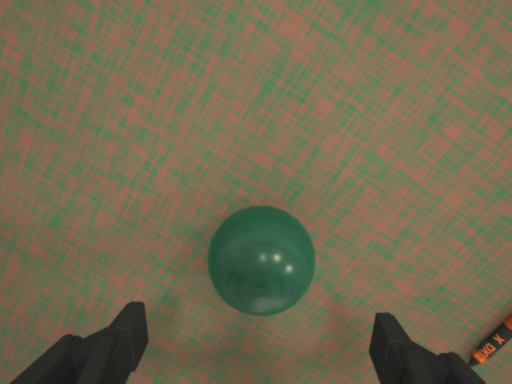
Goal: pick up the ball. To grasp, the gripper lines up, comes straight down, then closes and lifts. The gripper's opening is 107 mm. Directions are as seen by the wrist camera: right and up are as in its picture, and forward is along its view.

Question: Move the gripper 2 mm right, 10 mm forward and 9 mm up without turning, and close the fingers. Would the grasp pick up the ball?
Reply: No

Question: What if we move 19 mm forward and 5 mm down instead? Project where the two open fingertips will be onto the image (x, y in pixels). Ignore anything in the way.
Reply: (159, 318) and (358, 327)

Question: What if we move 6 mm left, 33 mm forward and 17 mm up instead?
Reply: (156, 270) and (341, 277)

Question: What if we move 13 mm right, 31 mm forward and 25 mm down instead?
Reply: (187, 343) and (374, 352)

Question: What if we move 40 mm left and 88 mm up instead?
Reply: (63, 139) and (286, 146)

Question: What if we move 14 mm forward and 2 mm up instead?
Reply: (155, 307) and (362, 316)

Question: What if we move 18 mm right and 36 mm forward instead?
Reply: (197, 297) and (379, 305)

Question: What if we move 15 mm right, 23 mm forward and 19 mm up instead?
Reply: (187, 271) and (383, 279)

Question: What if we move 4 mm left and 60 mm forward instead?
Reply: (172, 284) and (332, 291)
